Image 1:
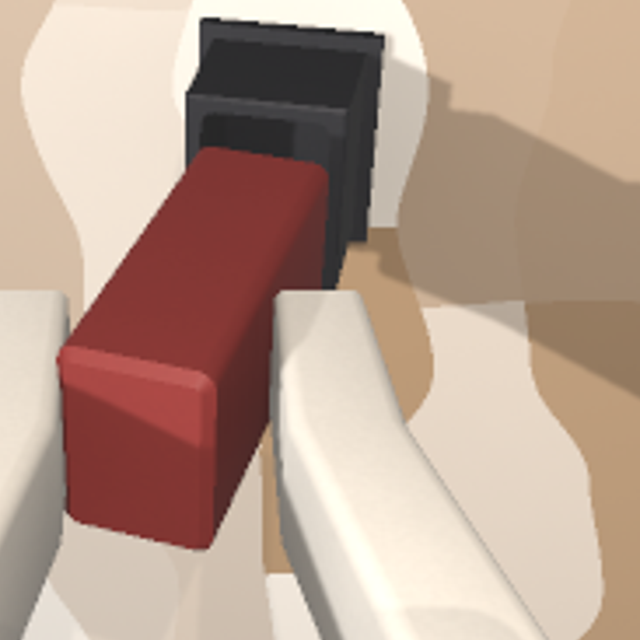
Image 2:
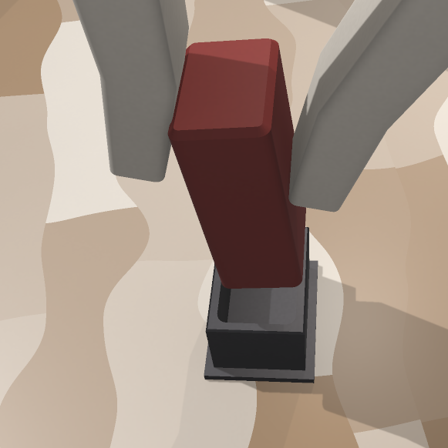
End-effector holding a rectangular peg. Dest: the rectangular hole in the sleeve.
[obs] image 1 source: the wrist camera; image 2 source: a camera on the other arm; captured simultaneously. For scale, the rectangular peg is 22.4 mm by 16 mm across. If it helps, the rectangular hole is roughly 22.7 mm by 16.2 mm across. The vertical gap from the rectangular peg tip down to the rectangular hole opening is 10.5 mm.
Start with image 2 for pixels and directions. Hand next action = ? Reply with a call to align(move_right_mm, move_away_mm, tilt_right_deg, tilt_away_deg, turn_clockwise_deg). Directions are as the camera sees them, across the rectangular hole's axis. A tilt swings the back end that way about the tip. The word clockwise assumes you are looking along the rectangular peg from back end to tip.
align(-2.0, -1.0, 6, -1, 0)

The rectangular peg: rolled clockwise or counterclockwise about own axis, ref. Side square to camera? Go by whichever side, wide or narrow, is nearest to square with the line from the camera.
Clockwise
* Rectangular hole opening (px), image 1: (262, 198)
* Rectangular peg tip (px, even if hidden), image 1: (261, 234)
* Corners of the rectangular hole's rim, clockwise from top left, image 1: (200, 111), (331, 124), (320, 281), (198, 267)
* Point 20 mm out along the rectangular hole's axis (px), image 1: (231, 283)
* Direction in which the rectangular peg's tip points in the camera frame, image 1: [0.33, -0.56, 0.76]
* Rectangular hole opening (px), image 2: (259, 275)
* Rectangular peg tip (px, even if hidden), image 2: (266, 243)
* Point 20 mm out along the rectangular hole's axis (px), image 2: (254, 221)
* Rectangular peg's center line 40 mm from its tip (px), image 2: (230, 104)
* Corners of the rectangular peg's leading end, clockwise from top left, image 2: (237, 205), (301, 203), (297, 285), (227, 286)
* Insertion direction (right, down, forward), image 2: [0.02, 0.63, 0.78]
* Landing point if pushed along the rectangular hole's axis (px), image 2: (268, 271)
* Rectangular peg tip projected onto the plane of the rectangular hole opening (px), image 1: (276, 191)
